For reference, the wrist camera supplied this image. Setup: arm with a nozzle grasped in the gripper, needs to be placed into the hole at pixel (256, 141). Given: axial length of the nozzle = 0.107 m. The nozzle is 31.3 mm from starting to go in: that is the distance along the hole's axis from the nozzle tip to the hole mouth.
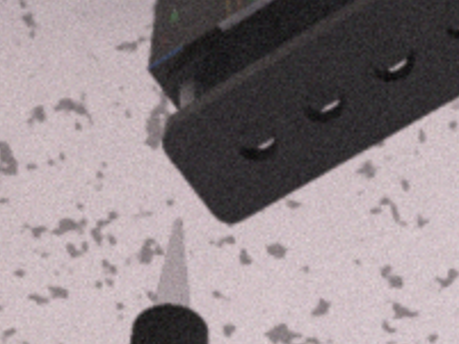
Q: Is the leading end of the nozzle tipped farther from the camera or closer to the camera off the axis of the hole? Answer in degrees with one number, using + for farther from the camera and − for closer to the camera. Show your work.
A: Leading end at [178, 220]
30 mm back along its center line: [170, 331]
If it were straight, that would be at [173, 314]
The difference has a component of 17.1 px farther from the camera
At about 5.27 px/mm, that's 17.1 / 5.27 = 3.2 mm
Its back end leans asin(3.2 / 30) = 6° that way, so its leading end points closer to the camera
So: -6
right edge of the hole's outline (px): [278, 141]
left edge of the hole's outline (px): [235, 142]
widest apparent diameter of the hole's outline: 44 px
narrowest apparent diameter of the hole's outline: 39 px
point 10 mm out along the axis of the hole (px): [258, 163]
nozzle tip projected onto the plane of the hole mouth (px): [181, 145]
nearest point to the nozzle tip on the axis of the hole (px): [263, 217]
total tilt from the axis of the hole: 6 degrees
